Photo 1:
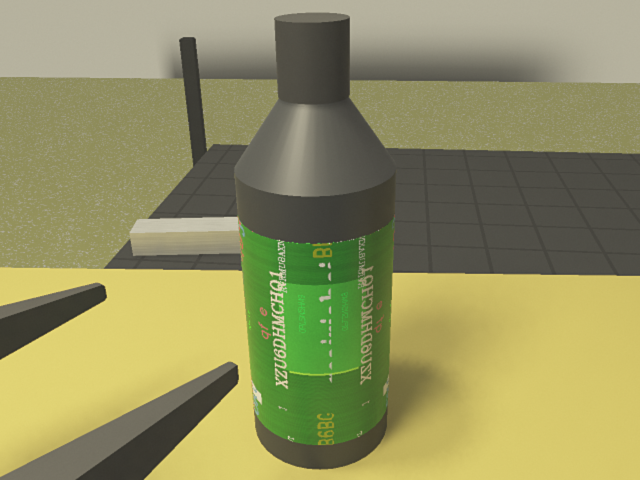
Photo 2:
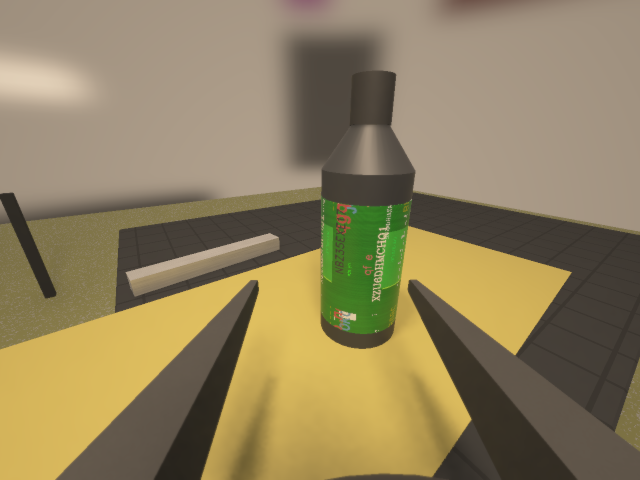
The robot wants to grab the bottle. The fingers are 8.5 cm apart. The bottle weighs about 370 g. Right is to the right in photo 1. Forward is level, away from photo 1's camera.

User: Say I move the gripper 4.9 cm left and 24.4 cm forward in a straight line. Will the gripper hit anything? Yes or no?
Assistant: No
